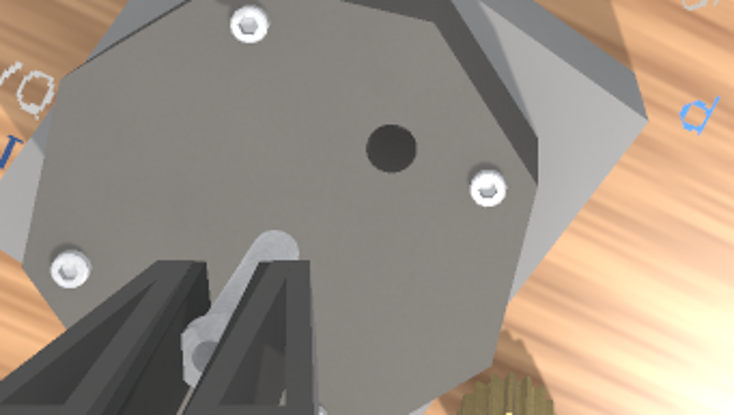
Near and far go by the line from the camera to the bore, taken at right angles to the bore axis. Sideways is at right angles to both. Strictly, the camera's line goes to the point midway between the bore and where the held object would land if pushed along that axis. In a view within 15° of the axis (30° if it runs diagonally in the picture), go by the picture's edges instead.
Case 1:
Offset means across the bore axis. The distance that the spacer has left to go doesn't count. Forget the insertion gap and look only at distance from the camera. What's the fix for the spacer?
Move it toward the camera.

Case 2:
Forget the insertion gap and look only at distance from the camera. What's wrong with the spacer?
Too far from the camera.

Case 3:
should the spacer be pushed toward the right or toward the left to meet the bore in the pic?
toward the right

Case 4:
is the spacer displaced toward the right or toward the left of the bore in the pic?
toward the left
